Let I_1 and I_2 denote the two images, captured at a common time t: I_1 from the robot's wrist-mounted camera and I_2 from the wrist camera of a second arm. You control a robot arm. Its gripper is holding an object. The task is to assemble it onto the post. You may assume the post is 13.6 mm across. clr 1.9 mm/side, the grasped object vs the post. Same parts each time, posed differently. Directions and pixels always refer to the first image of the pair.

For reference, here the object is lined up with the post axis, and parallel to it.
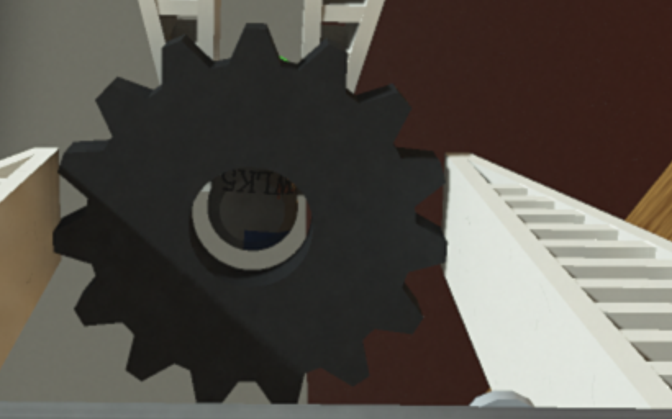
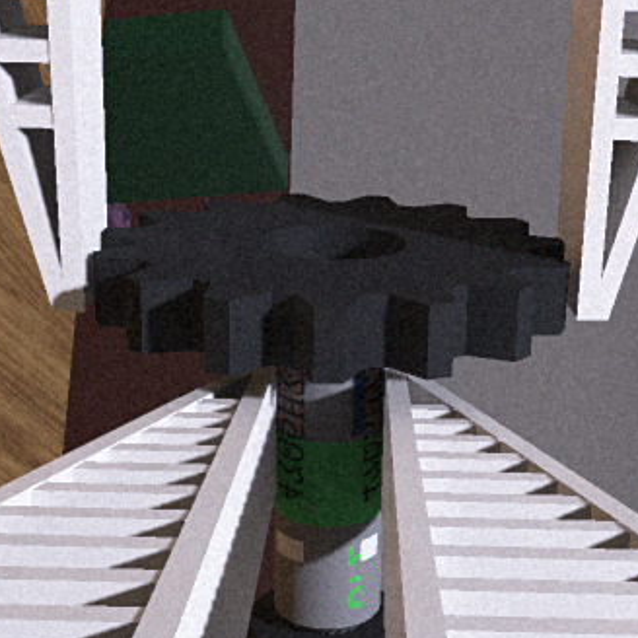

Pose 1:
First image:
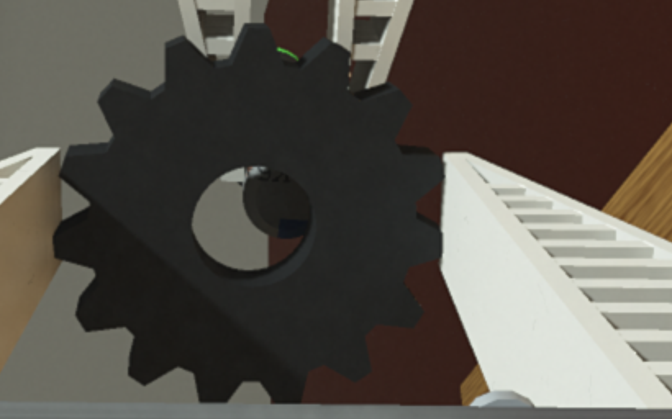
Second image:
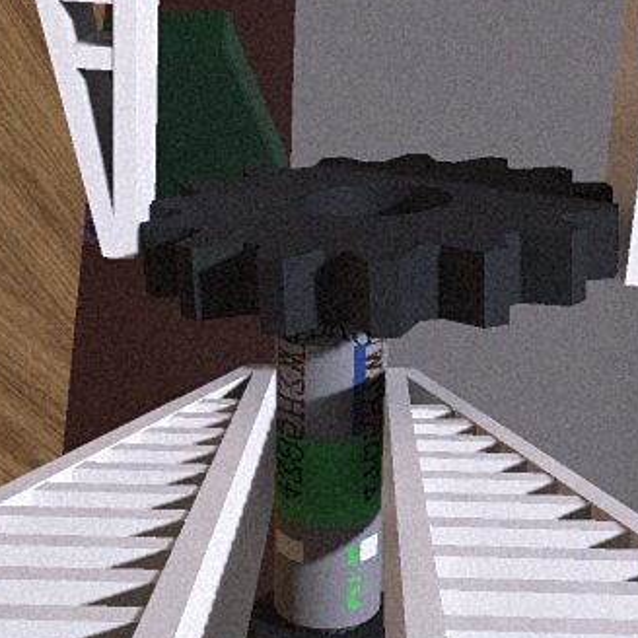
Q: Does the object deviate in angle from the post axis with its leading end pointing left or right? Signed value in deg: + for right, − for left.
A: -4
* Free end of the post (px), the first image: (287, 199)
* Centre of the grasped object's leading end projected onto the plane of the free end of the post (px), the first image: (249, 202)

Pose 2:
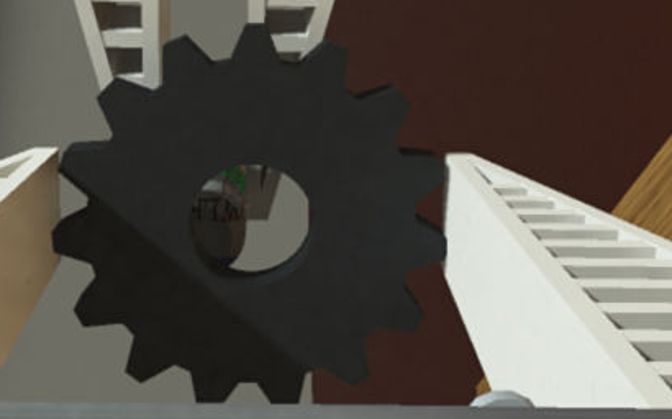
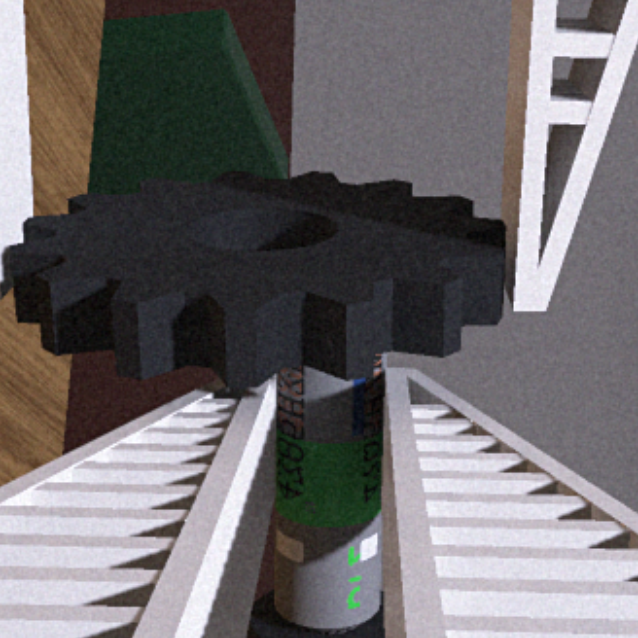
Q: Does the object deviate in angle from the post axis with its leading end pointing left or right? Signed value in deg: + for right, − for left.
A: -1
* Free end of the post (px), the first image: (200, 237)
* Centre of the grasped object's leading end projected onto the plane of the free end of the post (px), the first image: (252, 206)

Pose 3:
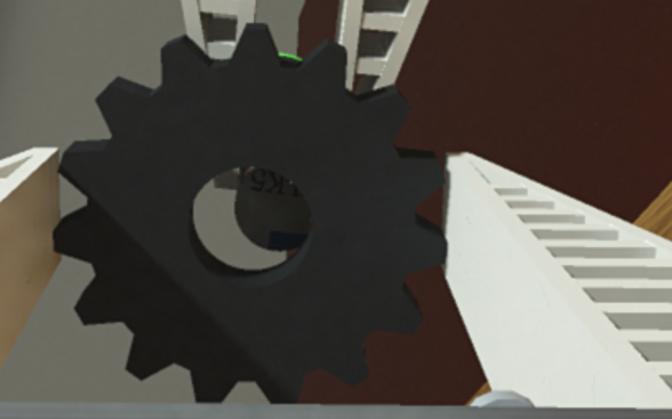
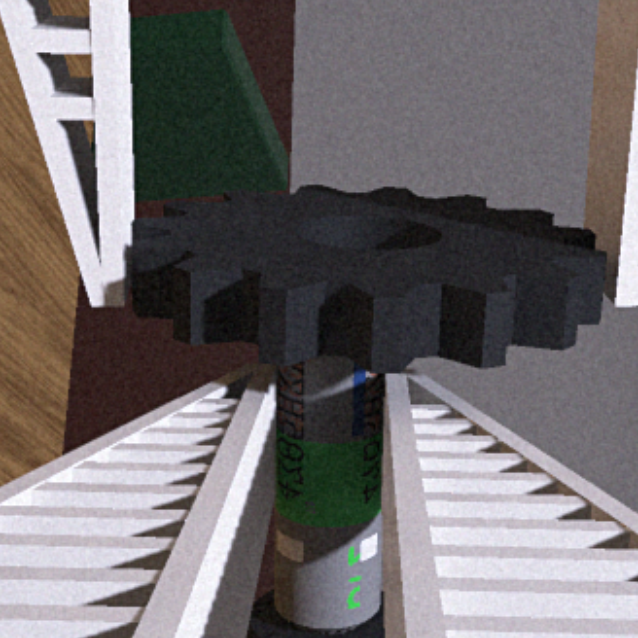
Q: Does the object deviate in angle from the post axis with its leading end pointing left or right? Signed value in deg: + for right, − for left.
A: 1
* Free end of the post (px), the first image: (279, 211)
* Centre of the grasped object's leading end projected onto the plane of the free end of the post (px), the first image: (252, 208)

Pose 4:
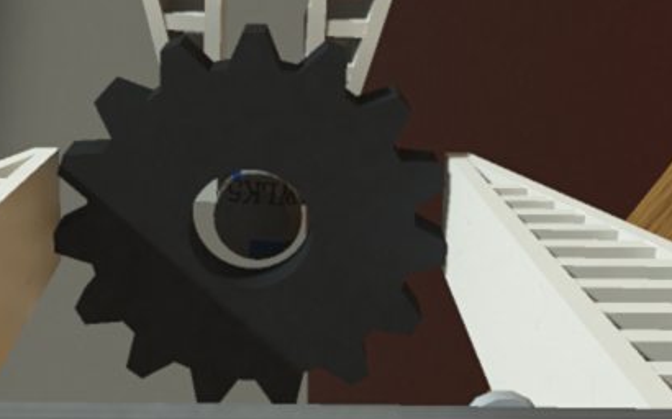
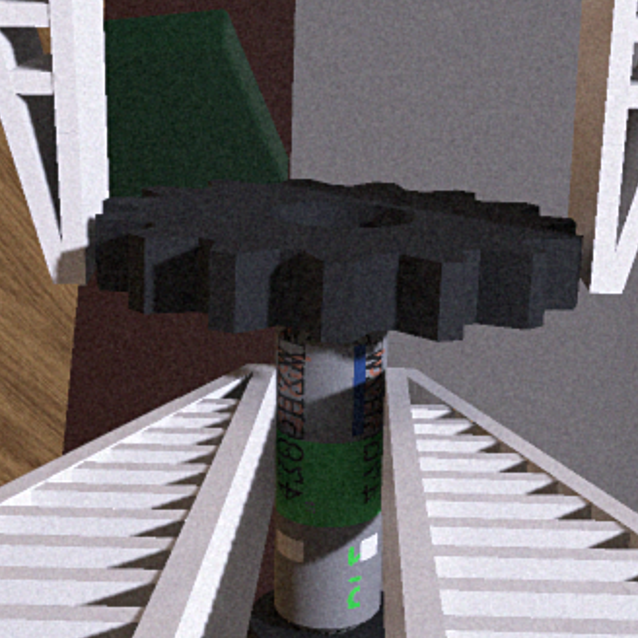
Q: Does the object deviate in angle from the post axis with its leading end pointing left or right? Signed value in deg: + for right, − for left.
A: 1
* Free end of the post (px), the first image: (257, 220)
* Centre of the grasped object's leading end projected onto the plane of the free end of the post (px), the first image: (253, 203)

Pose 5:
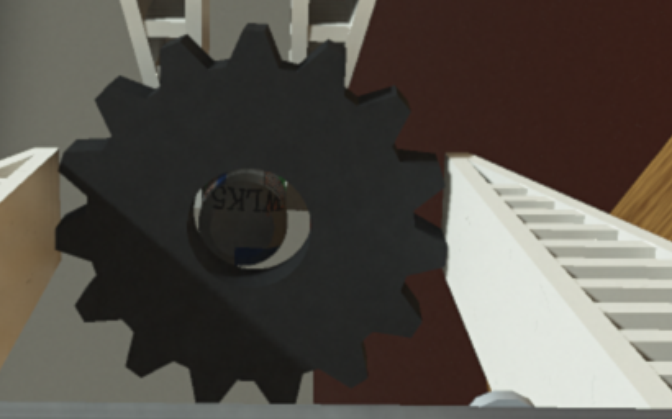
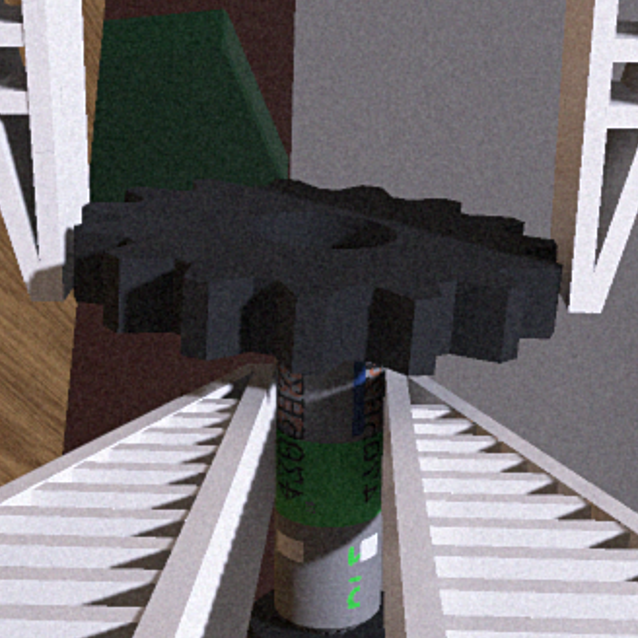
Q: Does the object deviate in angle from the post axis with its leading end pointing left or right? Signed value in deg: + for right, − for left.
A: 3
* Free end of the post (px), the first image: (242, 228)
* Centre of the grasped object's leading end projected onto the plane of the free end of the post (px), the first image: (253, 206)
